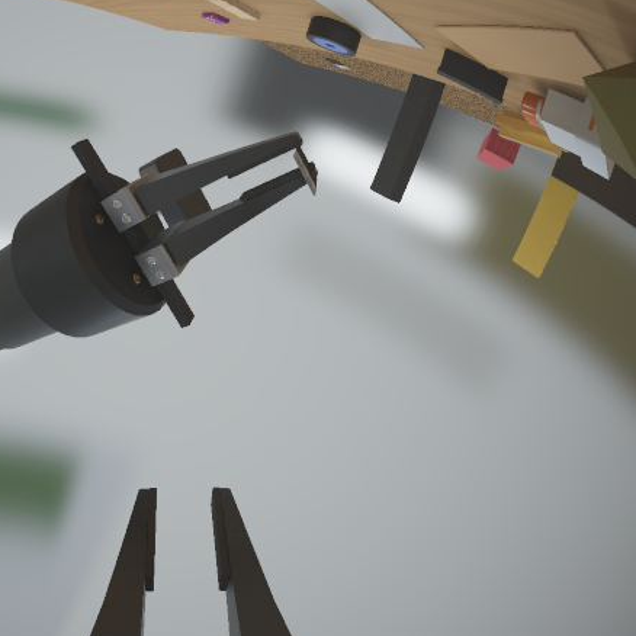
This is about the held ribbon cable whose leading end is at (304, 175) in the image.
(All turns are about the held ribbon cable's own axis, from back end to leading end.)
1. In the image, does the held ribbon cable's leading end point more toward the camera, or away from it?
Toward
